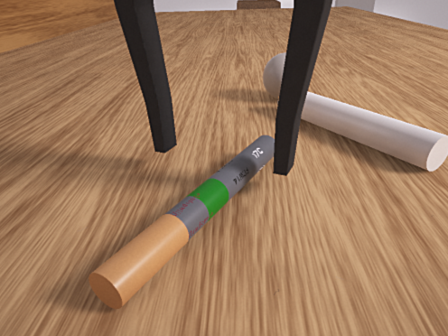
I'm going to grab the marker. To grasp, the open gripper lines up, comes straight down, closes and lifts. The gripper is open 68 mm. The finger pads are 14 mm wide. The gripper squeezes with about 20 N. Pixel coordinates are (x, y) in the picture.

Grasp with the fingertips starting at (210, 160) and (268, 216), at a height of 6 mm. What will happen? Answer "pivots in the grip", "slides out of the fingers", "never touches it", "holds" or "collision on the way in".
holds
